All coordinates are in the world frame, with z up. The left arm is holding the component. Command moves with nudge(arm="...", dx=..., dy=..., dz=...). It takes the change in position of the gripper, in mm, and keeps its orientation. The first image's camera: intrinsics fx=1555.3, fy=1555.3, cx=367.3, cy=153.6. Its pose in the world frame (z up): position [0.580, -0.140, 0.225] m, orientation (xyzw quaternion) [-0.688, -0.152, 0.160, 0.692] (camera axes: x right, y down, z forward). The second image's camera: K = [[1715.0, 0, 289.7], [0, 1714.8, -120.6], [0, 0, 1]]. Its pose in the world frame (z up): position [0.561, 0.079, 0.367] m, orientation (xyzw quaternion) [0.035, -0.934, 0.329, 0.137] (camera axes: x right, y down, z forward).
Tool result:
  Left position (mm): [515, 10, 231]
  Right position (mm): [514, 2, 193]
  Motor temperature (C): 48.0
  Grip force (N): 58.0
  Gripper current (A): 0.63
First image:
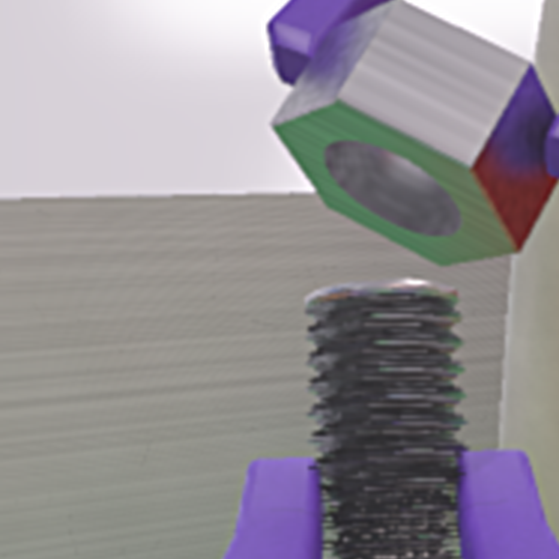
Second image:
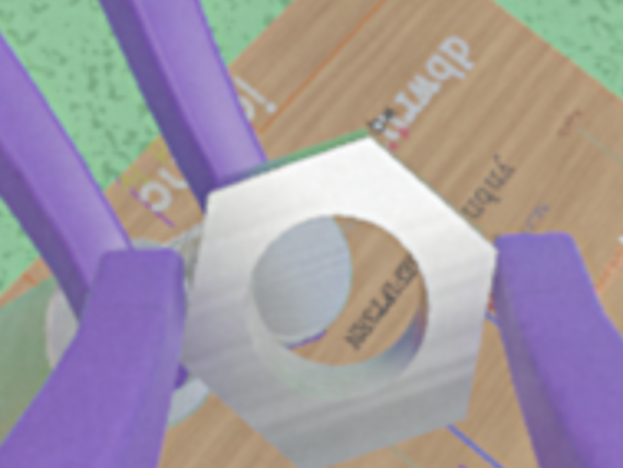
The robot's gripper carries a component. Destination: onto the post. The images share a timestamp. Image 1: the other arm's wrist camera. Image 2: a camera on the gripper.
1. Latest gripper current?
0.63 A

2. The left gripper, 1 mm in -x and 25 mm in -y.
nudge(arm="left", dx=-1, dy=-25, dz=0)

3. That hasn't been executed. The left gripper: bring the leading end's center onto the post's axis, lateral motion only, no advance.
nudge(arm="left", dx=0, dy=-4, dz=1)
